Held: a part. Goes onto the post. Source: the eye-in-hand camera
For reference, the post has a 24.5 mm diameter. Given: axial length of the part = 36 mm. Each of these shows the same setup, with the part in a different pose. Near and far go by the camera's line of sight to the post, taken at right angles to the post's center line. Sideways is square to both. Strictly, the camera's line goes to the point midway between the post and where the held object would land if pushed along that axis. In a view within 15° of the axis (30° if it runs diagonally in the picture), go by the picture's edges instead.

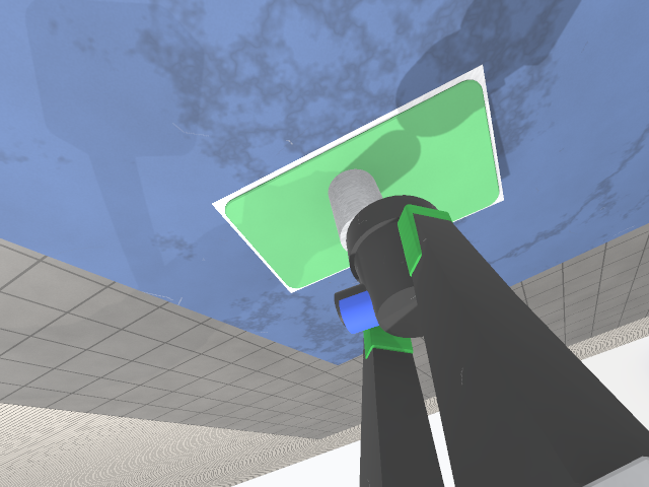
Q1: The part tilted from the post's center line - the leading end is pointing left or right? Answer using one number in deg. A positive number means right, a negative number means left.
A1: +4
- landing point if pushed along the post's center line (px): (380, 205)

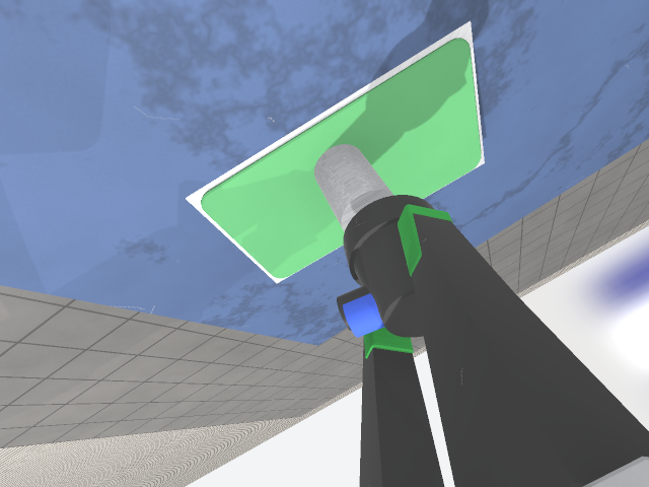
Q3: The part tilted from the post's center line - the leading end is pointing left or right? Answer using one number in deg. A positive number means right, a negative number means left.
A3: +7
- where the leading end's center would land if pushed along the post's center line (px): (372, 207)

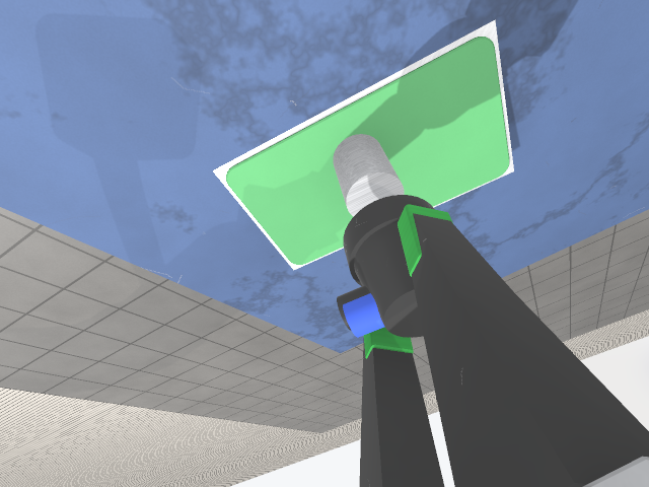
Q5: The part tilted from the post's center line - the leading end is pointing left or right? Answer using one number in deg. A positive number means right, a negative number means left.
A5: 0
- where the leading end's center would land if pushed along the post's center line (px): (375, 198)

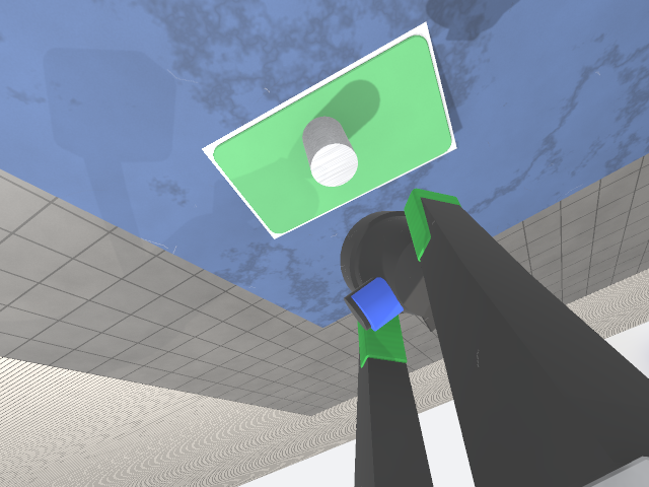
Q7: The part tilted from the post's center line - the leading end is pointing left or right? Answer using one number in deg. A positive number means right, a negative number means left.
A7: -17
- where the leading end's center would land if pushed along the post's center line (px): (346, 167)

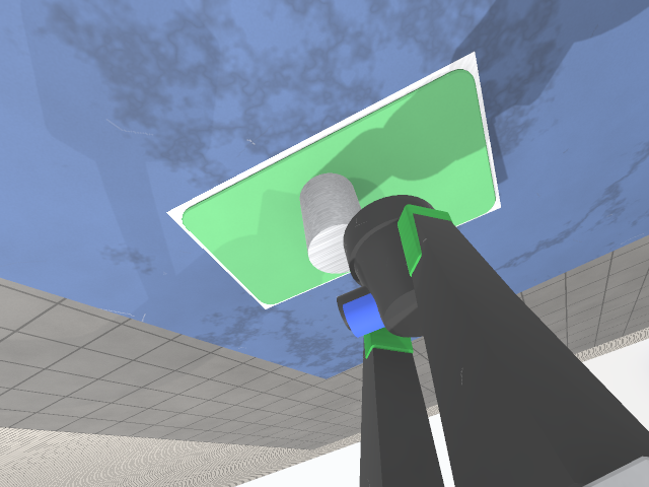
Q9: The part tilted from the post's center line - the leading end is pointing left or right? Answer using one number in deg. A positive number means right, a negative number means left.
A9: 0
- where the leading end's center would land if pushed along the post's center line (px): (390, 235)
